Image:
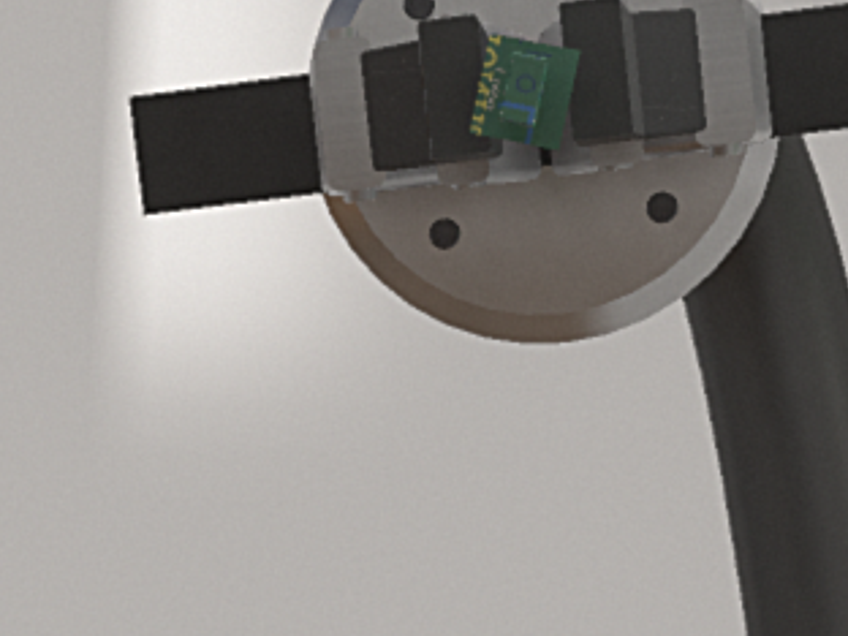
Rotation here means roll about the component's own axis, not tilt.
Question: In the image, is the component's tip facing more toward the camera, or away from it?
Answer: toward

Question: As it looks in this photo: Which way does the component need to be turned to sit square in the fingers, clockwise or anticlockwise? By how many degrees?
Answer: 18.4° anticlockwise
